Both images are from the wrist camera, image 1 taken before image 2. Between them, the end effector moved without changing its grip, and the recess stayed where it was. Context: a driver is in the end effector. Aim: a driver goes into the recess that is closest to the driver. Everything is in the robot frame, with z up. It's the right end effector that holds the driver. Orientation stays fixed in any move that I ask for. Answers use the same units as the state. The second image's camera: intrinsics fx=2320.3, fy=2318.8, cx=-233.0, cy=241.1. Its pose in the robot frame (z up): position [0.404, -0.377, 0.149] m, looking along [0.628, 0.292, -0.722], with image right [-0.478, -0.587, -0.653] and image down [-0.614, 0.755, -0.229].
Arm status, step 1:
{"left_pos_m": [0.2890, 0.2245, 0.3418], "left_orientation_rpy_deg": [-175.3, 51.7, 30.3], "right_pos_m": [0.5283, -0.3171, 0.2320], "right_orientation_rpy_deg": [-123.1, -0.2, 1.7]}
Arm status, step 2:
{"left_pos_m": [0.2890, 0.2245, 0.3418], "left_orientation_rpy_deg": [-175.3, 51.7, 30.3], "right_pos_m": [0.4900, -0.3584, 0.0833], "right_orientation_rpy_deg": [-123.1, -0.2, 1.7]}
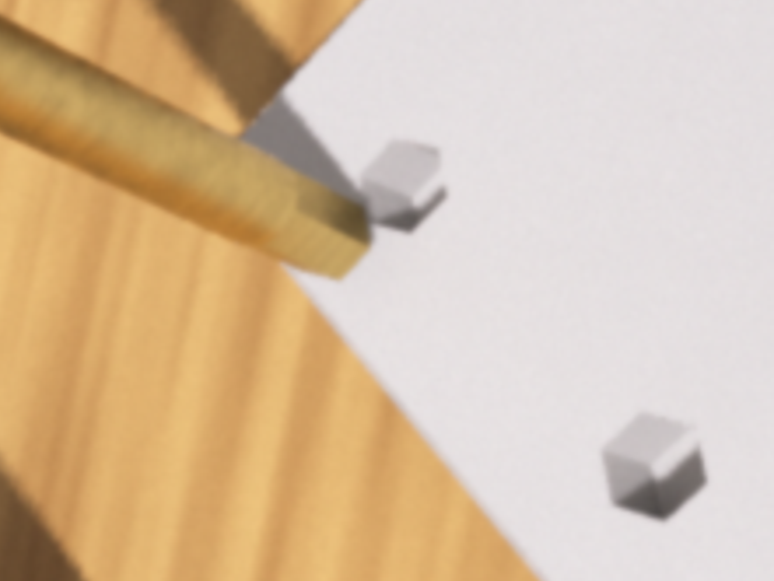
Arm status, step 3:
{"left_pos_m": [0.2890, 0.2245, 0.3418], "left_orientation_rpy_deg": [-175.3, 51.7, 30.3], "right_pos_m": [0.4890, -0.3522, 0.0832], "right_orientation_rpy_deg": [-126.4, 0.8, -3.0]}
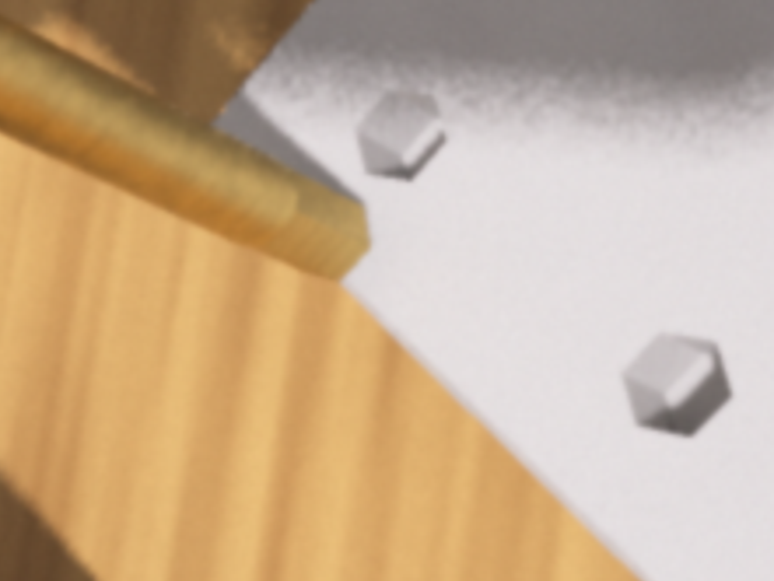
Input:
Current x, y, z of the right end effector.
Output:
[0.4890, -0.3522, 0.0832]
